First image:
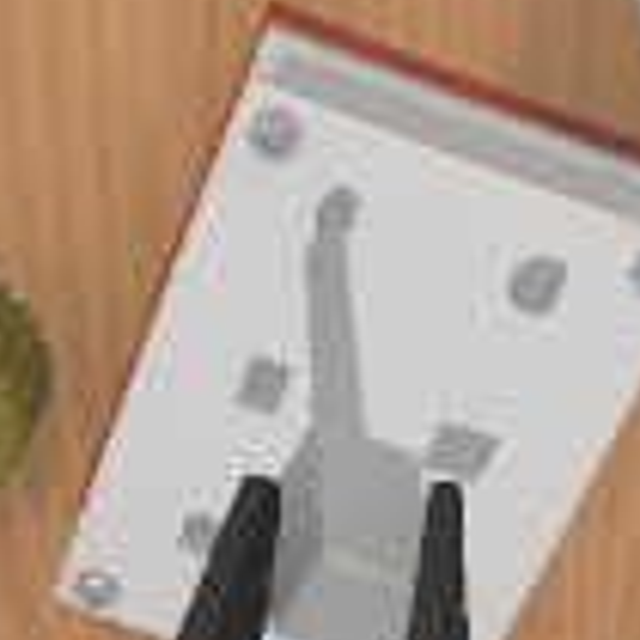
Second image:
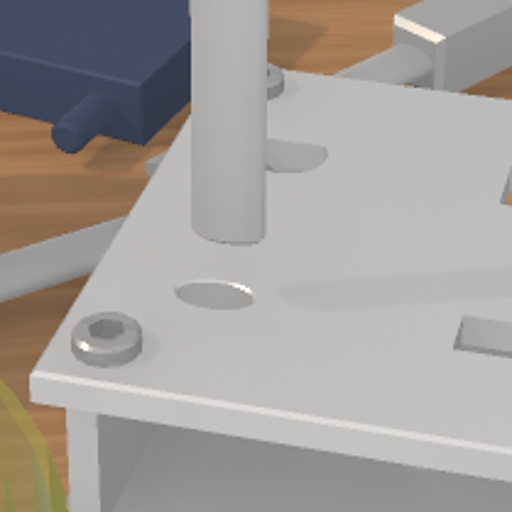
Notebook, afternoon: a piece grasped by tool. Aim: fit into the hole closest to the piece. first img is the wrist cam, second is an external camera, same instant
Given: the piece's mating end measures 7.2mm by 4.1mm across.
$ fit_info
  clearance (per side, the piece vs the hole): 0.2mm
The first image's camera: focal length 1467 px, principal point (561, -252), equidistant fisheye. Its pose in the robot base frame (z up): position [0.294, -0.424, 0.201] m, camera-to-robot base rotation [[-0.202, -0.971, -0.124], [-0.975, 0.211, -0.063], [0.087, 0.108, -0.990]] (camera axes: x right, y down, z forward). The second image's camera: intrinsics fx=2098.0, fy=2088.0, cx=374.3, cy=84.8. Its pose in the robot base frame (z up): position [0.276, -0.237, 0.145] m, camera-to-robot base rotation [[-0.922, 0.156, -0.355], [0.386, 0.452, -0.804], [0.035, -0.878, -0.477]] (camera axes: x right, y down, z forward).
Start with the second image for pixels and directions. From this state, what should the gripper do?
Tilt the piece's tail end 5 degrees closer to the camera, pivoting on its tip. Turn it 6 degrees counterclockwise, as seen from its tail end. Move the piece 1.3 mm left and 0.9 mm farther from the camera. Then slide it straight in.
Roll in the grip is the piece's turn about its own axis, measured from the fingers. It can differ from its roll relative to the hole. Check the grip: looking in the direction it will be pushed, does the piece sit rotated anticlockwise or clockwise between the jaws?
It sits rotated clockwise between the jaws.
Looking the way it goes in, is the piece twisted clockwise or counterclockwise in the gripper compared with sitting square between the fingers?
It's twisted clockwise in the gripper.
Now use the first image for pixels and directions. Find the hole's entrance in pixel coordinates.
(336, 213)
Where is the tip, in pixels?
(325, 246)
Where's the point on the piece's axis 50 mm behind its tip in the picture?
(343, 482)
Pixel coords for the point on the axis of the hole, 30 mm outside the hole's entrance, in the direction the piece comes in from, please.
(321, 327)
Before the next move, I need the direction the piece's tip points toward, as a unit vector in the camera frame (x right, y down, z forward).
[-0.18, -0.12, 0.98]
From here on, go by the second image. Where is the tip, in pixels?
(228, 235)
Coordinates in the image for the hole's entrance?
(214, 294)
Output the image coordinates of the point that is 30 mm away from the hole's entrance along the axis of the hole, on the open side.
(214, 14)
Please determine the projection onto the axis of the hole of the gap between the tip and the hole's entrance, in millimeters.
7.2 mm
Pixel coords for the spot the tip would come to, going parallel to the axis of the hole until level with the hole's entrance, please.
(228, 299)
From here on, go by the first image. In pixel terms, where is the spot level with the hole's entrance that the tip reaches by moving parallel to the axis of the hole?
(328, 221)
